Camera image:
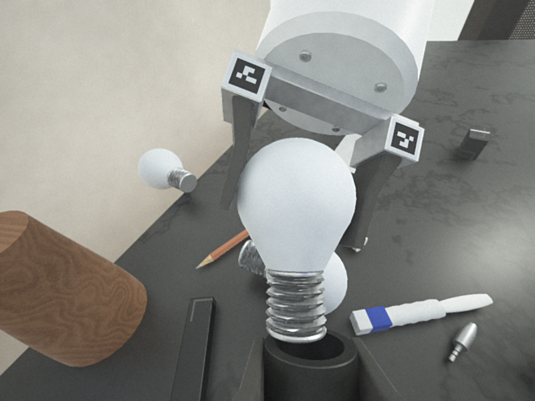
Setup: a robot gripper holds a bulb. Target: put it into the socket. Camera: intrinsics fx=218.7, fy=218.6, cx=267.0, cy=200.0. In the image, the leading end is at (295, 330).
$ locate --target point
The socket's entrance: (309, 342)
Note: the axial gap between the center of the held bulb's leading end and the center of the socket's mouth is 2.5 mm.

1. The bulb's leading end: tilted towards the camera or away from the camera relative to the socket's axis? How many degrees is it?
0°

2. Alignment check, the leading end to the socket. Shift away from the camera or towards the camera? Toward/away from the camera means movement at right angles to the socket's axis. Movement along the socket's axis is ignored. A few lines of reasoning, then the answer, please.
Leading end at (295, 330), socket at (309, 342)
Gap along the axis ≈ 2.5 mm
Pushed straight in, it lands at (295, 337)
Its miss has a component of 4.0 px away from the camera
Scale that way ≈ 1.05 px/mm
Offset = 4.0 / 1.05 = 3.8 mm
=> towards

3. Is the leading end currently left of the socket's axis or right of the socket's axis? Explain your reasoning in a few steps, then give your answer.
Leading end at (295, 330), socket at (309, 342)
Gap along the axis ≈ 2.5 mm
Pushed straight in, it lands at (295, 337)
Its miss has a component of 13.1 px left
Scale that way ≈ 2.45 px/mm
Offset = 13.1 / 2.45 = 5.3 mm
=> left

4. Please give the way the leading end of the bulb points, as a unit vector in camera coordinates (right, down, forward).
[-0.01, 0.98, -0.19]

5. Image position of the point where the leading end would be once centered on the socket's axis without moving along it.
(308, 335)

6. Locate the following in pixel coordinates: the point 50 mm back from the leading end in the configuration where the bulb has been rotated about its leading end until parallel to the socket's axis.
(294, 214)
